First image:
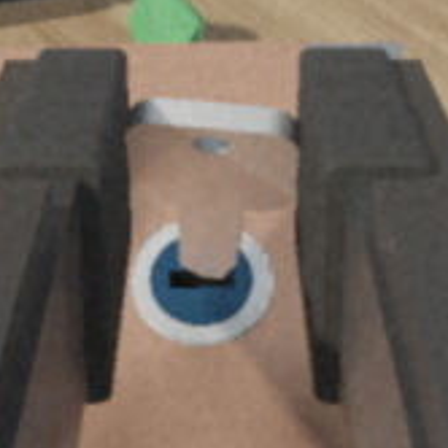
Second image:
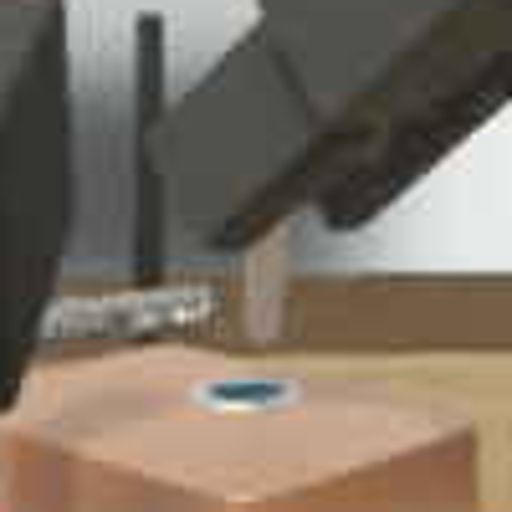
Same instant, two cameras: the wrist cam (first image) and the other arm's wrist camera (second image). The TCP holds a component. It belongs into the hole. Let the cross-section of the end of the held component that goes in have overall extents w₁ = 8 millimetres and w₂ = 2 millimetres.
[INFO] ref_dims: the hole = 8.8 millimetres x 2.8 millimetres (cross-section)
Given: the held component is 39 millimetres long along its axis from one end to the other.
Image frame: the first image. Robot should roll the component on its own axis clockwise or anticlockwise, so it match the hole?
anticlockwise

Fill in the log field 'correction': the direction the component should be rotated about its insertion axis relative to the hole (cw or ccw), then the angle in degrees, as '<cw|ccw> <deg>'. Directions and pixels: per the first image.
ccw 8

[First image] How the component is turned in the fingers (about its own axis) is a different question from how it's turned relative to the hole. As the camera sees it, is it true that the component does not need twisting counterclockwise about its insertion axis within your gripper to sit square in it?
No

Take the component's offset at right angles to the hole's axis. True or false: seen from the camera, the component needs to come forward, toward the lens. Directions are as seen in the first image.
False

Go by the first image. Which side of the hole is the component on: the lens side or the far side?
the lens side

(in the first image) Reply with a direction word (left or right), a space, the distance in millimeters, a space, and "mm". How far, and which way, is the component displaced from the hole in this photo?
right 1.5 mm

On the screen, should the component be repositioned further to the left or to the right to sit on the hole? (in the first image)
It should be repositioned further to the left.

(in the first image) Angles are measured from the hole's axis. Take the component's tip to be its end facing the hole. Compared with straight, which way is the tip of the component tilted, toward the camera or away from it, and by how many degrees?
Away from the camera, 3°
